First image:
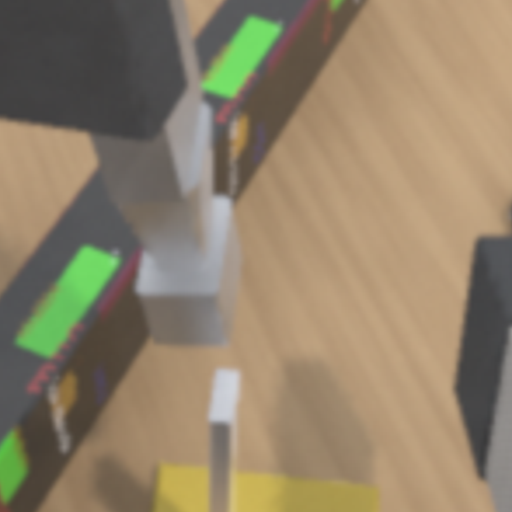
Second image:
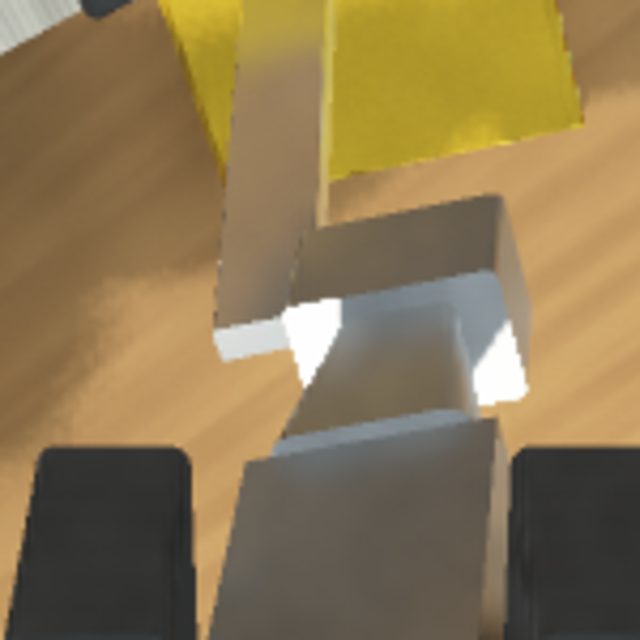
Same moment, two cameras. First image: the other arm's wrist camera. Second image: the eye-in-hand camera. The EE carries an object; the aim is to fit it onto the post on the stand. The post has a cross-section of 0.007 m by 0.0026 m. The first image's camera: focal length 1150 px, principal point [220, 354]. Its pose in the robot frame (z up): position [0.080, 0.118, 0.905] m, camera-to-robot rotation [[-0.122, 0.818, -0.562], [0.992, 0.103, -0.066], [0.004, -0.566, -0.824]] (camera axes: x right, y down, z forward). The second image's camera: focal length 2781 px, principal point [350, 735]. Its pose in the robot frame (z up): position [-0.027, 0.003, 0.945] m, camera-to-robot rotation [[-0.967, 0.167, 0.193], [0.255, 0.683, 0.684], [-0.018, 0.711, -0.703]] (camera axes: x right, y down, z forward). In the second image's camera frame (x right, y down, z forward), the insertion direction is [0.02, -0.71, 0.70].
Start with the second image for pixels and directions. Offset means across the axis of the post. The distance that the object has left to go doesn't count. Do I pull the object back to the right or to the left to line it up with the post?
left
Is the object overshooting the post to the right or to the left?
right
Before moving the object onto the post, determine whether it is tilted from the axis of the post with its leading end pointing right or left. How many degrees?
4 degrees right
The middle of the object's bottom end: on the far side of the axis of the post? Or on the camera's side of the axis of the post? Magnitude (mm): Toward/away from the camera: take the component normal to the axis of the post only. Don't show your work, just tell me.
7 mm to the camera's side
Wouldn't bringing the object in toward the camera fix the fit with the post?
No
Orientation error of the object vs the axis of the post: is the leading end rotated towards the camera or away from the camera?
away
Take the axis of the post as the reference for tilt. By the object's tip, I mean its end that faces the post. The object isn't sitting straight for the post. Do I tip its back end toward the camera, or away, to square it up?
Away
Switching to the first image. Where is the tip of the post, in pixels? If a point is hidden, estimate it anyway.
[223, 395]
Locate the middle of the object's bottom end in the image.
[199, 299]
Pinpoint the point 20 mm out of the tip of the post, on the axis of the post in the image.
[225, 287]
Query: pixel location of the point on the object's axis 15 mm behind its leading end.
[177, 217]
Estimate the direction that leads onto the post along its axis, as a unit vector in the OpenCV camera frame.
[0.00, 0.57, 0.82]
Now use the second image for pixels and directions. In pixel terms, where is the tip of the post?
[267, 336]
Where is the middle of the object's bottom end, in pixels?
[416, 271]
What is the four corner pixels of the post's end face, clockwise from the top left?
[211, 331], [312, 310], [322, 341], [222, 361]
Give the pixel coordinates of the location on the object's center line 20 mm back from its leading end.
[393, 435]
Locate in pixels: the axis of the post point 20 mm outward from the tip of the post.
[254, 533]
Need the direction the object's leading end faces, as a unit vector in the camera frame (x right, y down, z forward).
[0.09, -0.61, 0.78]
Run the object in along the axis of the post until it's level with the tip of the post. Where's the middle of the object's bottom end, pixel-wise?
[416, 250]
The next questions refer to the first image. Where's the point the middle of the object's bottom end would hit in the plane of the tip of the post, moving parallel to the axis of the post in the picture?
[199, 311]
